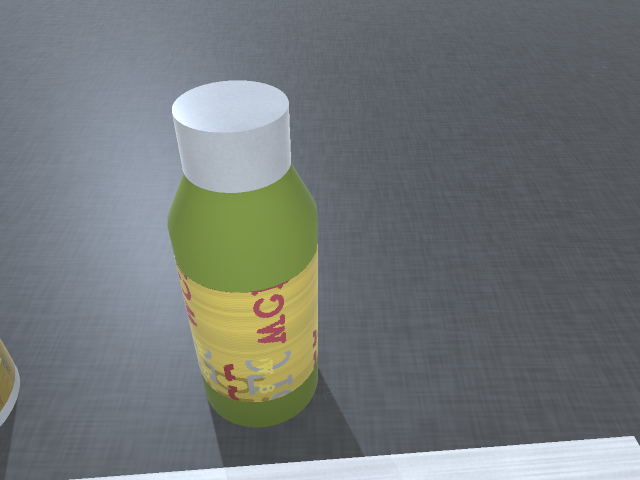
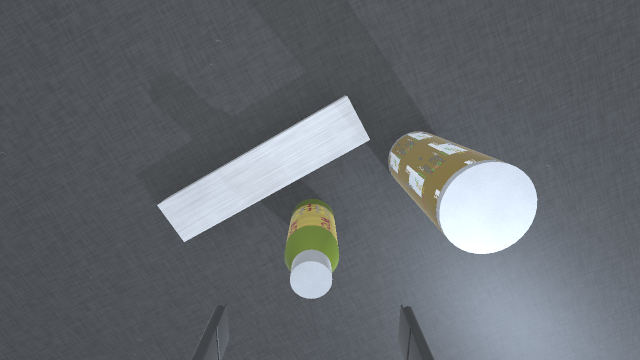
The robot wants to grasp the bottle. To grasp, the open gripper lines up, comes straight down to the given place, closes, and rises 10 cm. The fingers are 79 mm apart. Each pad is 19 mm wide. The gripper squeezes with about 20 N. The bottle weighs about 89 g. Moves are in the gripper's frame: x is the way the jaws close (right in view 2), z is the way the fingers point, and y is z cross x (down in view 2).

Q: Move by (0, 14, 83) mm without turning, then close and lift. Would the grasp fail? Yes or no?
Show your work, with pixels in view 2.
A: Open fingertips: (259, 259) and (370, 260)
Their height above the table: 89 mm
Way in: clear.
The fingers overlap it by 19 mm from their tips.
Width at the pads: 28 mm
Once gripped, the pads press on it about 15° from head-on.
Weight: about 89 g
Center of mass: (312, 240), 4 mm horizontally from the middle of where it's gripped
The pads can hold that.
Answer: No

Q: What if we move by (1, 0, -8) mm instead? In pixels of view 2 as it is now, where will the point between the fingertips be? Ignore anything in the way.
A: (314, 333)

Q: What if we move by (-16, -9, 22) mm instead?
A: (283, 277)
